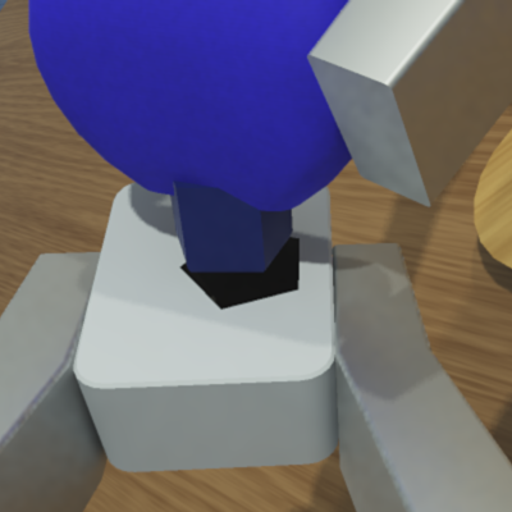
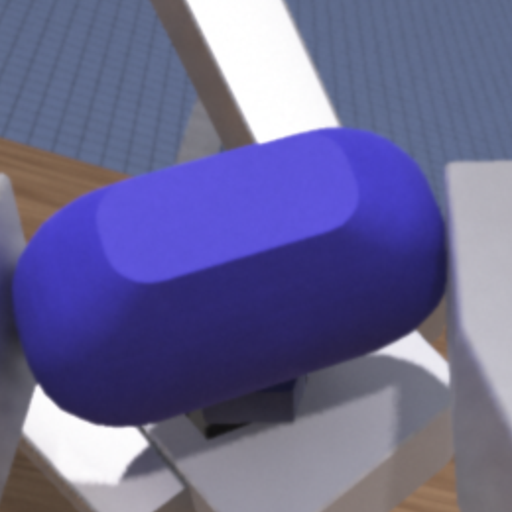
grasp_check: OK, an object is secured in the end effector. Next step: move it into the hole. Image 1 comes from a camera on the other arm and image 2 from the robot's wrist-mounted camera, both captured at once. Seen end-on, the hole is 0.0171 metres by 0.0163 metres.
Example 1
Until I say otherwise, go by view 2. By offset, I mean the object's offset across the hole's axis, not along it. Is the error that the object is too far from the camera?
No
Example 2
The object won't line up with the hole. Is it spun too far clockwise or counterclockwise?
It's spun 20° too far clockwise.
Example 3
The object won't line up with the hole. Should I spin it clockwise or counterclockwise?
Spin it 20° counterclockwise.
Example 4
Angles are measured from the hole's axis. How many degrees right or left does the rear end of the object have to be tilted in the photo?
3° left.
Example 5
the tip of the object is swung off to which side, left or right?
left
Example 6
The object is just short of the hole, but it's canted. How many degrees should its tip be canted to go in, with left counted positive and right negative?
-3°
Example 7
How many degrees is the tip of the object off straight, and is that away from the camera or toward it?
8°, away from the camera
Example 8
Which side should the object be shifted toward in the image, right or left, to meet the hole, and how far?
Left, 2 mm
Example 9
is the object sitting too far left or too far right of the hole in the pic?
too far right
